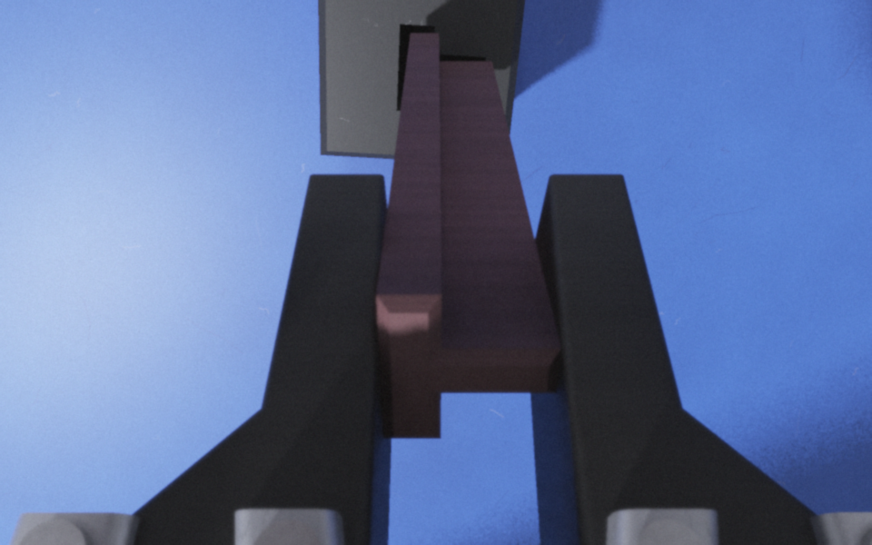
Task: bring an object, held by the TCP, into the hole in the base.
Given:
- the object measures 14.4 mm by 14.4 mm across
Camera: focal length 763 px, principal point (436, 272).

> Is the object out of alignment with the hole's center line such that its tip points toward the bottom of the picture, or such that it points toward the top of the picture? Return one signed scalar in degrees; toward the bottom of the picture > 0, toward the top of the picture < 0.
-0.5
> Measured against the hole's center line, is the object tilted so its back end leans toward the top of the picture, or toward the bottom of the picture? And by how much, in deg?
down, 0.5°
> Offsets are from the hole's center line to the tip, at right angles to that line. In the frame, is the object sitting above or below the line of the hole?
Above
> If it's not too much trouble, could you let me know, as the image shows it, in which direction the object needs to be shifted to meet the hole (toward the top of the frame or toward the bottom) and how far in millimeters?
Toward the bottom of the frame, 0.7 mm
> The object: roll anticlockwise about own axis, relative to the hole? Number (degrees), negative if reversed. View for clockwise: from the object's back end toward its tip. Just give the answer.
3.4
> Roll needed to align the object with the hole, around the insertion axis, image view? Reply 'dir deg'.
cw 3.4
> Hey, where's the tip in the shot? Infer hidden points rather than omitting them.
(451, 72)
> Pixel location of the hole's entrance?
(441, 71)
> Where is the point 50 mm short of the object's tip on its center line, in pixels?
(457, 182)
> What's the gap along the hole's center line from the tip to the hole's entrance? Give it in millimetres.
Hard to tell when looking along the axis: probably 0 to 14 mm. A look from the side would help.
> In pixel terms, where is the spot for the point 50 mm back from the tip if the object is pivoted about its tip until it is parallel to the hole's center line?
(458, 178)
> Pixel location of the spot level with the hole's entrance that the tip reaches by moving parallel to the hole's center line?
(450, 67)
